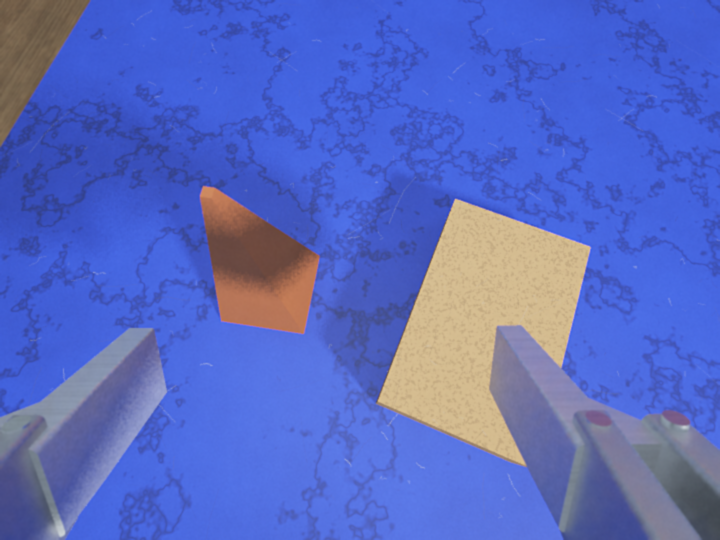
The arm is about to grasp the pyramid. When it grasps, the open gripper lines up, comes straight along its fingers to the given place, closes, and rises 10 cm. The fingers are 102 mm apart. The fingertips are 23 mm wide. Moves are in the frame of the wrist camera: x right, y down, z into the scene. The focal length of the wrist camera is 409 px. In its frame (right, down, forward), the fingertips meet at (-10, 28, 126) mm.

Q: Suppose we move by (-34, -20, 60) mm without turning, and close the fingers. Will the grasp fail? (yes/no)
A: no
